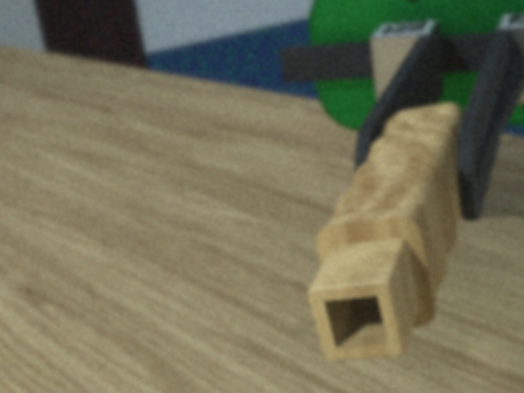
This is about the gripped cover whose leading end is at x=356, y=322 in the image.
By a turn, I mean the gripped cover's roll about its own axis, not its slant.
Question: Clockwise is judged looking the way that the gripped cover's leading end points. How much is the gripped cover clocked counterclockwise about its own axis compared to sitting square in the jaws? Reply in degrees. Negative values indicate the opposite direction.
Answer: -7
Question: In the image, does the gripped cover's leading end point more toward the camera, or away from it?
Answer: toward
